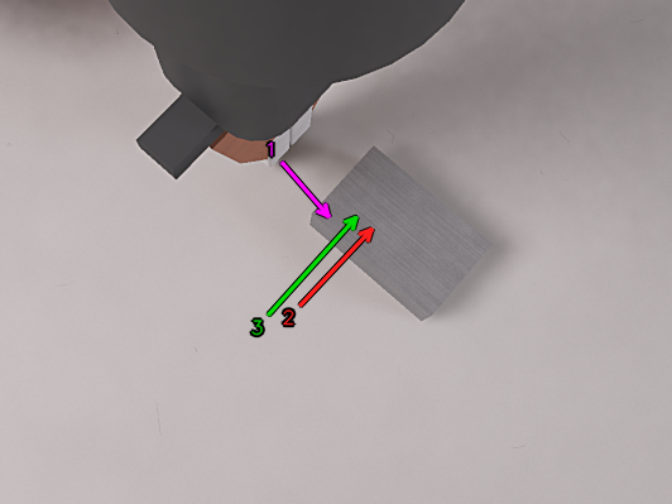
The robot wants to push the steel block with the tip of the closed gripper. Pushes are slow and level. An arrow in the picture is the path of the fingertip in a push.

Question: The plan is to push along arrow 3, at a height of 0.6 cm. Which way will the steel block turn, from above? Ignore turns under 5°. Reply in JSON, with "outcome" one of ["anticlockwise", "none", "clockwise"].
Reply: {"outcome": "clockwise"}
